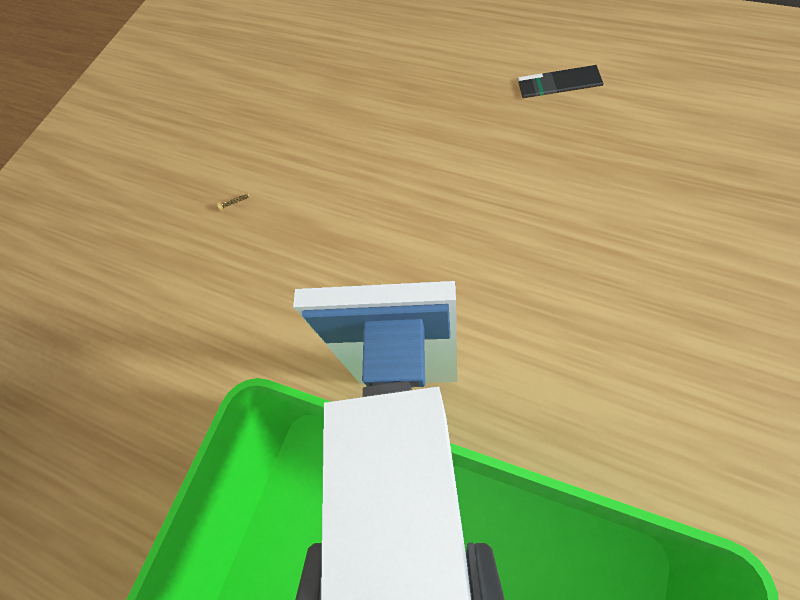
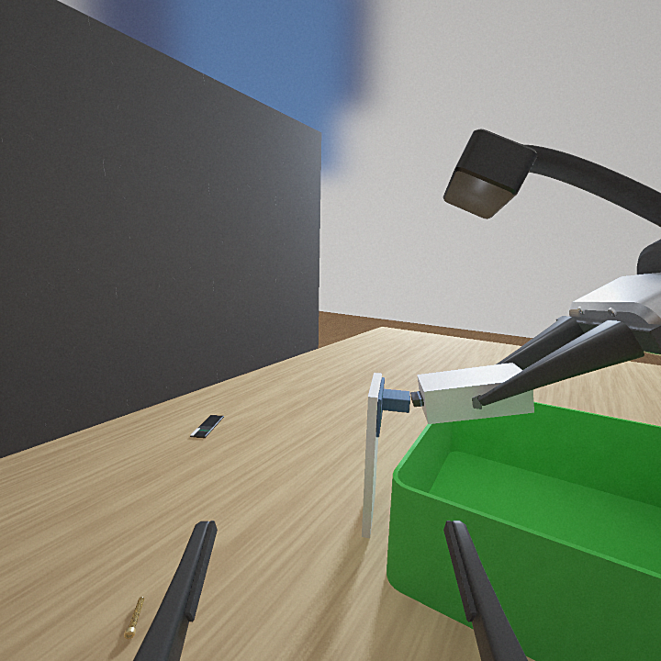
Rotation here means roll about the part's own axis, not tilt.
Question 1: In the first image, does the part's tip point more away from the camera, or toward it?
away
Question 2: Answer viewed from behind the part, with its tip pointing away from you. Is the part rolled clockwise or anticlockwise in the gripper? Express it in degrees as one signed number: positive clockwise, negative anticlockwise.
-9.2
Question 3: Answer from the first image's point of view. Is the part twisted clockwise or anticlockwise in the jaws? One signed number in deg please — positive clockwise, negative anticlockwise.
-9.2
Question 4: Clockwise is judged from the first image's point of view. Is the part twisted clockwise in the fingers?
no
